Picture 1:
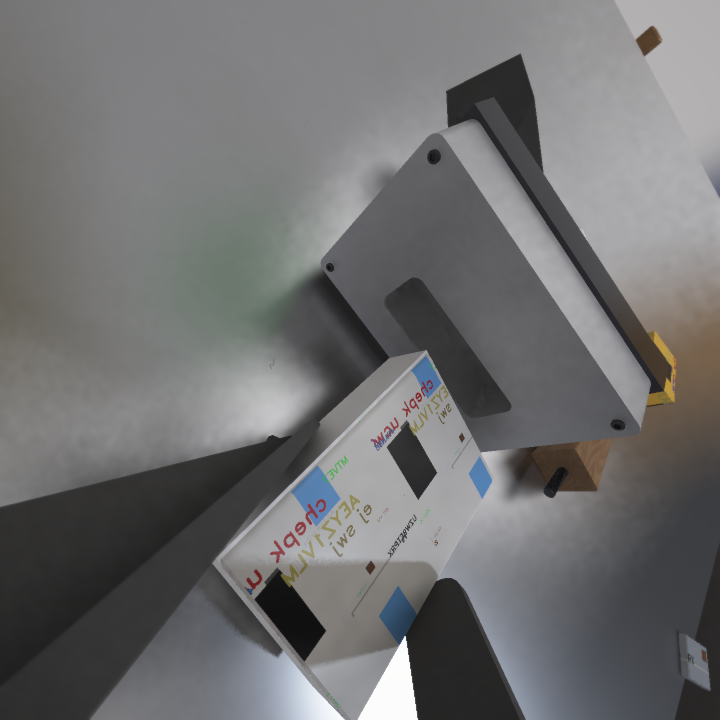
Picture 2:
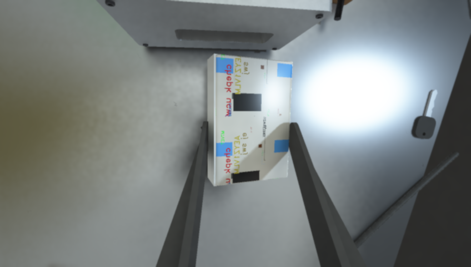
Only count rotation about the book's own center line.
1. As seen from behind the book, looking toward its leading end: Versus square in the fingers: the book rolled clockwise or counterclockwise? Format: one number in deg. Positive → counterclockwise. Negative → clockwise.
-18.8
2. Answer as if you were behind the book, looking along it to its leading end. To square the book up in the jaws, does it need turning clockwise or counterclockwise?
counterclockwise
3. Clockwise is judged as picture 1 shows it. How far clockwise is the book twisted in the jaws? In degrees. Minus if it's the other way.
18.8
